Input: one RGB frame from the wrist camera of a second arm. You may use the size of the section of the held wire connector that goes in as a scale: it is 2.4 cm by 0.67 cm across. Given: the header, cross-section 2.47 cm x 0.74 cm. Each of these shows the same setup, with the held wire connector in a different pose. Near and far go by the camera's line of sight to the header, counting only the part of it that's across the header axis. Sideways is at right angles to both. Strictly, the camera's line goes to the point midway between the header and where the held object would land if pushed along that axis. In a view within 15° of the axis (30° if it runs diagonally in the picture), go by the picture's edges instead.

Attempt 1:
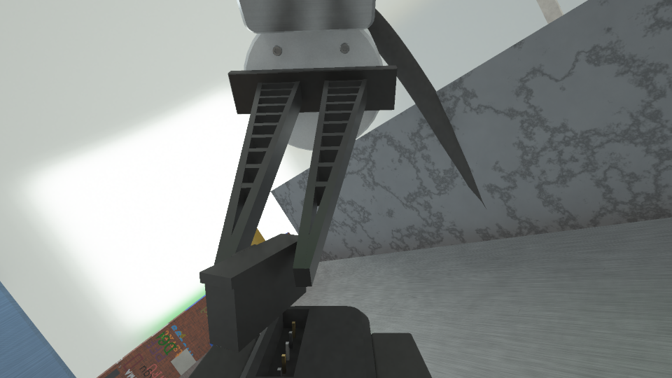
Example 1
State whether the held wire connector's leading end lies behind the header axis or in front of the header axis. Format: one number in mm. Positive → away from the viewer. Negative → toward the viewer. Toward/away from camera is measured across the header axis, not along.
-3.7

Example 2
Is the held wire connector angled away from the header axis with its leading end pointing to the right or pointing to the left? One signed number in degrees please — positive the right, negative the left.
0.0

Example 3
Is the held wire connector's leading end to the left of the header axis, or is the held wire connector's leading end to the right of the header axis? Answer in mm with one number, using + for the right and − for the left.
-4.5
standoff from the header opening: 8.2 mm

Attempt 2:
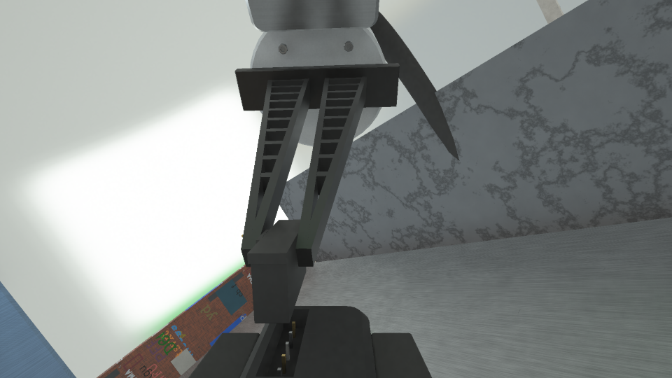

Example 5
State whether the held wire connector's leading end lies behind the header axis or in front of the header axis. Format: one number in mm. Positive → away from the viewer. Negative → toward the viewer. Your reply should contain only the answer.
0.0

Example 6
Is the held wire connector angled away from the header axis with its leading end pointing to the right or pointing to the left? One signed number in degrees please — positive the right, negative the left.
0.0

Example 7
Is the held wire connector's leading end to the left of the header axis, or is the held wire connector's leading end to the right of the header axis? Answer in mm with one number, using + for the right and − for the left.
0.0
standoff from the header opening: 10.6 mm

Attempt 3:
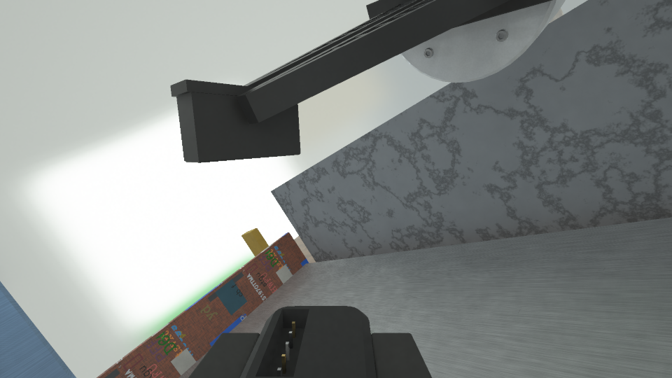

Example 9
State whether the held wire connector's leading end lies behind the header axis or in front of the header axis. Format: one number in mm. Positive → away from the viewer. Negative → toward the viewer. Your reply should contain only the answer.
1.7

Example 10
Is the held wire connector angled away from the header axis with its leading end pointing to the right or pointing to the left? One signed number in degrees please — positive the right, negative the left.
1.1

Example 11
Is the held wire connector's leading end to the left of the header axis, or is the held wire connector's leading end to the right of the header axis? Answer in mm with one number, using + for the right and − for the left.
-6.3
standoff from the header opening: 41.7 mm

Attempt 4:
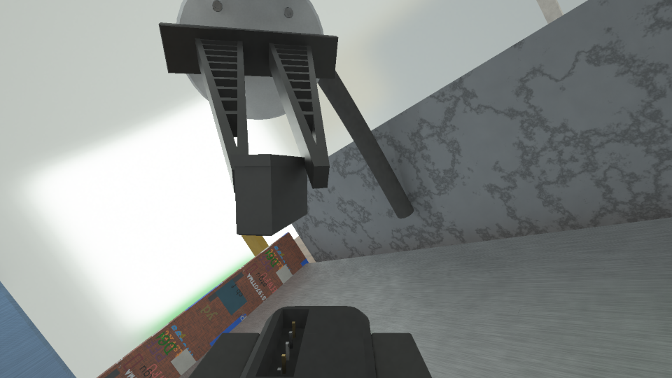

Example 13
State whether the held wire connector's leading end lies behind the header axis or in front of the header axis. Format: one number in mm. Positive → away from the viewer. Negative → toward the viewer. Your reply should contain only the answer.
-1.7

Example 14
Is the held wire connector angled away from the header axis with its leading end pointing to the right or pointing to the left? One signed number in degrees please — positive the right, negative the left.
-1.7

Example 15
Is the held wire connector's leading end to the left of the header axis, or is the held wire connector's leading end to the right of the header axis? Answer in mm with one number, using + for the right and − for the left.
-0.7
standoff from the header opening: 27.7 mm

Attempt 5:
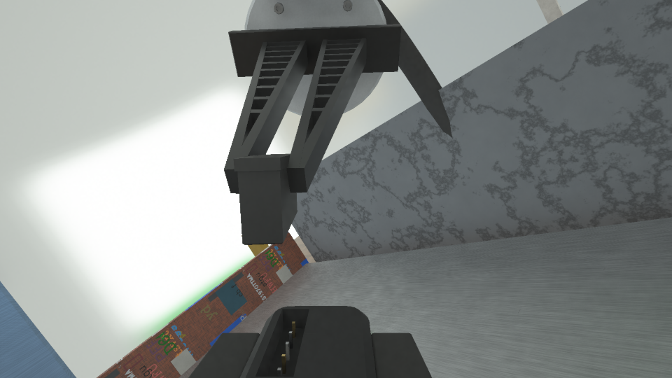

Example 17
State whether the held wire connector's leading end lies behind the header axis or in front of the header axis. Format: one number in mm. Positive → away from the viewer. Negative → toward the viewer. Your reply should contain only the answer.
-5.1

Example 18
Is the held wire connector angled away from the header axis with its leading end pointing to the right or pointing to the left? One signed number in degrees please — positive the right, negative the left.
0.0

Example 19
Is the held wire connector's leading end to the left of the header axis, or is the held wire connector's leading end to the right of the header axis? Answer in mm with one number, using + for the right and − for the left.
-1.3
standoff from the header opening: 28.0 mm

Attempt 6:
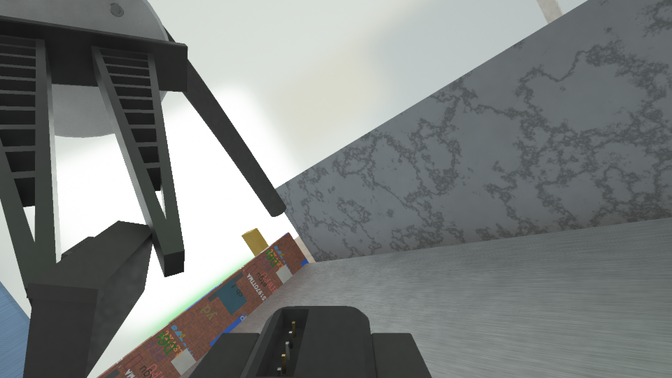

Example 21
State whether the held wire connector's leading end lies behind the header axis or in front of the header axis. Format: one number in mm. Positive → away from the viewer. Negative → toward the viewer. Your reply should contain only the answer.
-4.4

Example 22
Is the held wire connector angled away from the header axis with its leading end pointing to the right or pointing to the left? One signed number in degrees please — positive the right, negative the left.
-14.1

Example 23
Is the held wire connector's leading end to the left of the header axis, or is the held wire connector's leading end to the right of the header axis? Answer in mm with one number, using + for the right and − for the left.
-33.3
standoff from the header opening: 14.7 mm

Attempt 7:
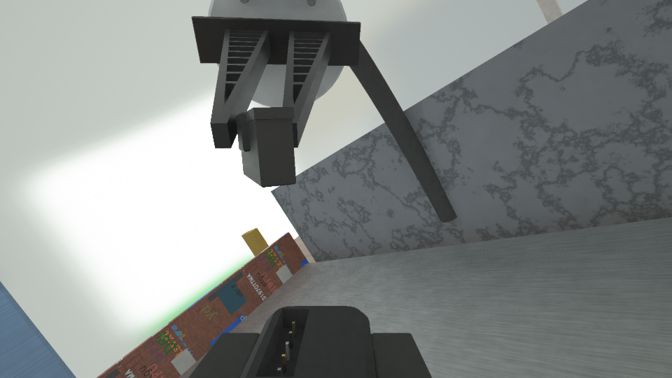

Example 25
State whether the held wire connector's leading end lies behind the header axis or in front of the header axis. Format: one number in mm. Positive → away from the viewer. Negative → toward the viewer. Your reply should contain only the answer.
2.6

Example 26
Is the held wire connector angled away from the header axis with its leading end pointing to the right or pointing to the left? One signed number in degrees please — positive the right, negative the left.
1.6

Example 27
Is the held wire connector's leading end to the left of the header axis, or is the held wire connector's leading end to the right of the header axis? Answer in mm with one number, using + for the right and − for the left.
-2.8
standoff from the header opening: 36.9 mm
